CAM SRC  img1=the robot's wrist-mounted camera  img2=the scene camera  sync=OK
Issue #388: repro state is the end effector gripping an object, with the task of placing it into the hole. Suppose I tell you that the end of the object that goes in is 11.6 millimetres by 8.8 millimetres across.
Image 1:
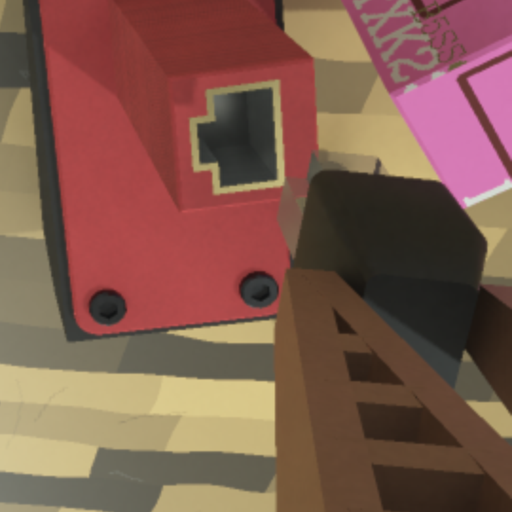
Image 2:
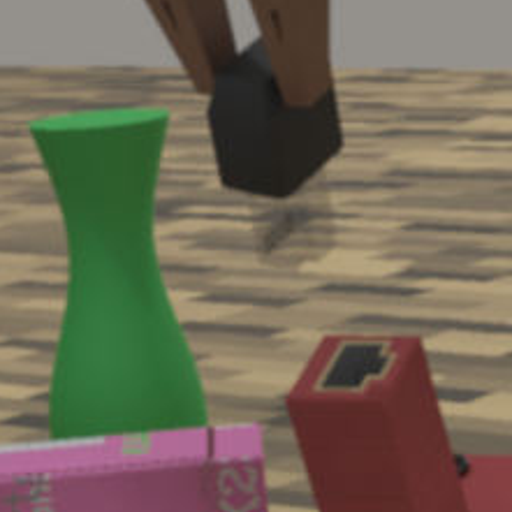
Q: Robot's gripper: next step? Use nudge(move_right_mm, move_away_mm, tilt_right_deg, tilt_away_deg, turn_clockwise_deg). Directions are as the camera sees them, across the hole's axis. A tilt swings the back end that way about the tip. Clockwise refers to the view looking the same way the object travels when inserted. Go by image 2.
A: nudge(3.1, -3.5, -5, 2, -13)
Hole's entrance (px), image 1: [245, 137]
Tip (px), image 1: [333, 202]
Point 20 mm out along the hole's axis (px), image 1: [288, 191]
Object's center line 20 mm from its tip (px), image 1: [373, 277]
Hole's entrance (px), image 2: [352, 365]
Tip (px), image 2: [298, 249]
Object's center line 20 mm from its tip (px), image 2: [278, 139]
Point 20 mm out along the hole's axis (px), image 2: [322, 259]
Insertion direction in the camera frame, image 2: [0.23, 0.83, 0.52]
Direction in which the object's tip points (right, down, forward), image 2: [0.14, 0.83, 0.55]
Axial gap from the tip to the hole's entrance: 21 mm
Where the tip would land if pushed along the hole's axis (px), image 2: [330, 359]
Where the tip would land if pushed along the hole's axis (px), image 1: [284, 145]

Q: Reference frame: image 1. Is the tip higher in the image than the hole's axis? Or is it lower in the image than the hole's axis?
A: Lower

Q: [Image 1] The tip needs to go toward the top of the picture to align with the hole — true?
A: Yes
